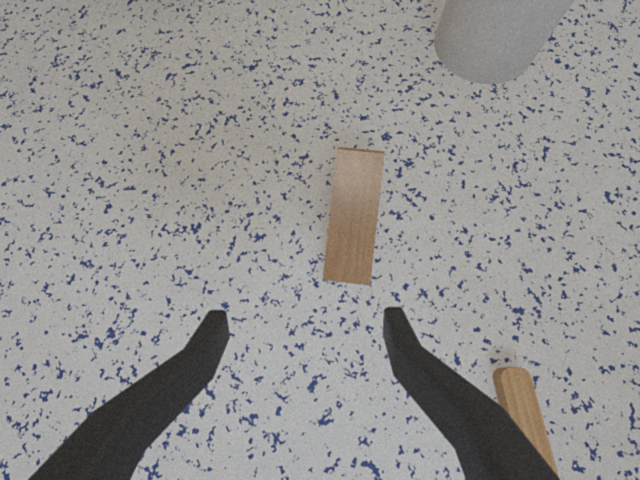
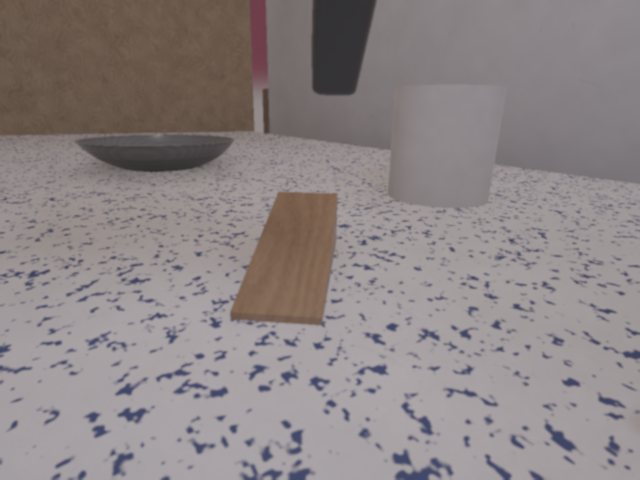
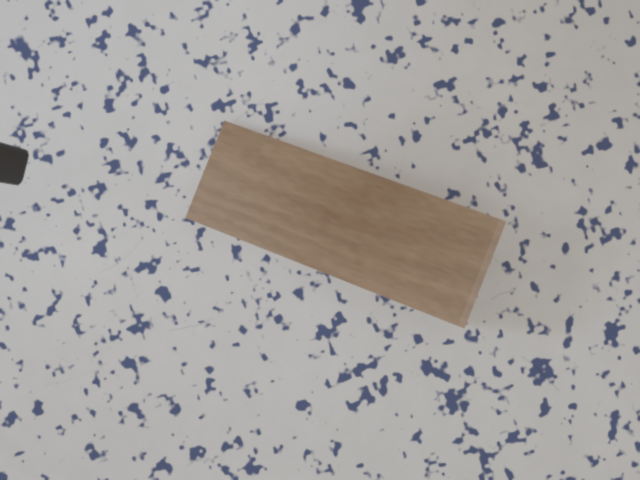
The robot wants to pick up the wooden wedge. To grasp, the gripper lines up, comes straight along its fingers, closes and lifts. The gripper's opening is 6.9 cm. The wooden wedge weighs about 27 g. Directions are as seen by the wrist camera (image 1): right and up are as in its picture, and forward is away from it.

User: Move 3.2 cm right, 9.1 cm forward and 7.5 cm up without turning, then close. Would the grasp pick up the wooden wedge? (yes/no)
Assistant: yes

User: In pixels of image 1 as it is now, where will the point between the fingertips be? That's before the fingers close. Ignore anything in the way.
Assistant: [355, 186]

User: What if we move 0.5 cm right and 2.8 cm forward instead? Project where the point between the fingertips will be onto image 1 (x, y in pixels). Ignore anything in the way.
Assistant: [317, 310]

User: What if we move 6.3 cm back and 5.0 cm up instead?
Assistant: [295, 194]

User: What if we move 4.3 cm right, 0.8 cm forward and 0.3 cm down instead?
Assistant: [398, 325]

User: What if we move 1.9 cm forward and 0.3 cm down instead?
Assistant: [307, 321]

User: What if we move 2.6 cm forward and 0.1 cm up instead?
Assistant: [307, 309]

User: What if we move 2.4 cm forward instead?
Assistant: [307, 312]

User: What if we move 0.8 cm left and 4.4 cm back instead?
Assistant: [276, 356]
